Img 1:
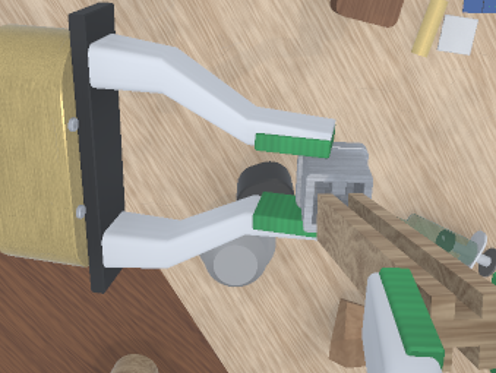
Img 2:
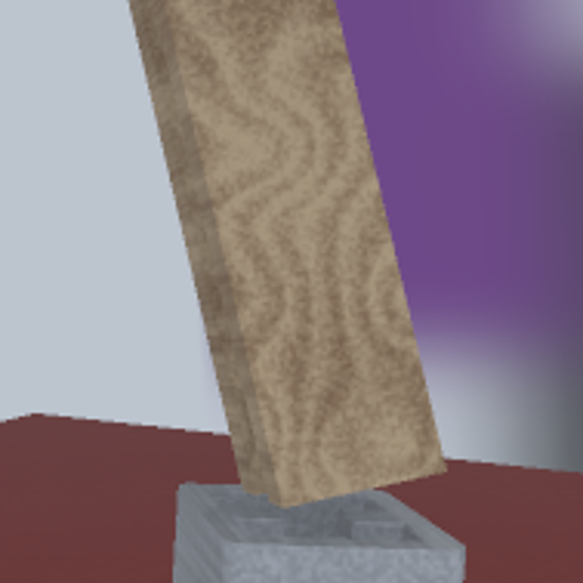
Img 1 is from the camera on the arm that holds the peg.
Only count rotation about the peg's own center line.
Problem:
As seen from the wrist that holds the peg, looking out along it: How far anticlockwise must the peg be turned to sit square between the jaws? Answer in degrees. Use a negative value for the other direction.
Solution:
-1
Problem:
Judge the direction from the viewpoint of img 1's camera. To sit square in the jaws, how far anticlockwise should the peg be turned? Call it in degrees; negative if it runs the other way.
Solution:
-1
